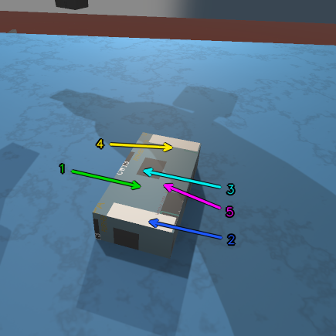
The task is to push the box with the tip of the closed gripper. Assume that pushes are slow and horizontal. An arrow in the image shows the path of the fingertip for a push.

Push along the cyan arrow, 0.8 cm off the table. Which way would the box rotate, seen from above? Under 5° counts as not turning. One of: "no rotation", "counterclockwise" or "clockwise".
counterclockwise
